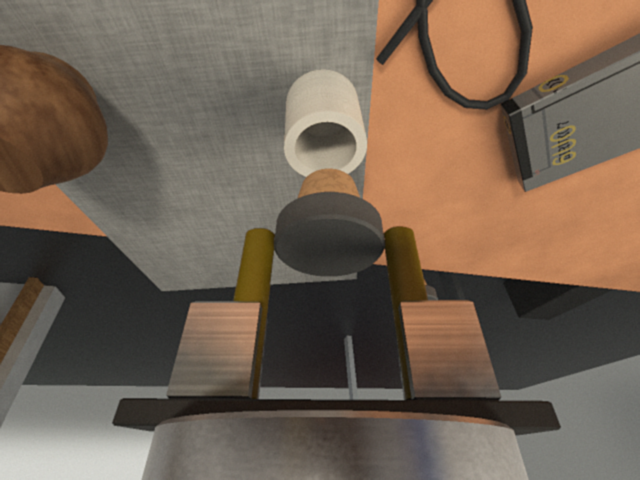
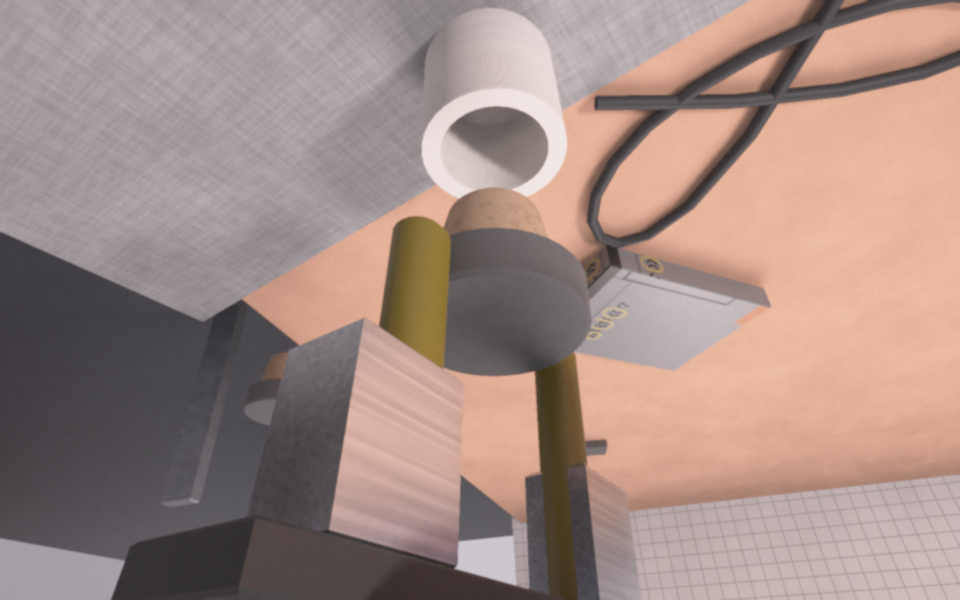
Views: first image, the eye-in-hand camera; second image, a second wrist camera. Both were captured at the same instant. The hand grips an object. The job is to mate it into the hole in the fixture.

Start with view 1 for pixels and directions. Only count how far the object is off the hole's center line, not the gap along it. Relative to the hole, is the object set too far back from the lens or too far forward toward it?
Too far back from the lens, 1.6 mm.

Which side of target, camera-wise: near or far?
Far.

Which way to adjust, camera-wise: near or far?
Near.

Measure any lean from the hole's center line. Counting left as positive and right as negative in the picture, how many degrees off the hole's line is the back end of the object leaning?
3°

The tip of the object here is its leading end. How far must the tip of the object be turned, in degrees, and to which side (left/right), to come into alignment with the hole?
3 degrees, left

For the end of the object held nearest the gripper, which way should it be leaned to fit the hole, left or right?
right
